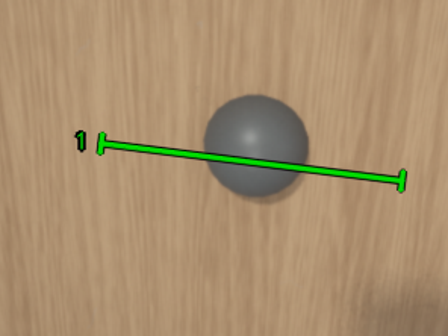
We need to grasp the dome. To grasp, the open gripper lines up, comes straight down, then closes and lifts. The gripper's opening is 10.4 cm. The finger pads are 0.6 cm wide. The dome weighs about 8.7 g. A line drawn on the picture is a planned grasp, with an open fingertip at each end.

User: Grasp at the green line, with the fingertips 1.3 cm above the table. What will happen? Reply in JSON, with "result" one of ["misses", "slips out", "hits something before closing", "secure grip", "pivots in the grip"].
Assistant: {"result": "slips out"}
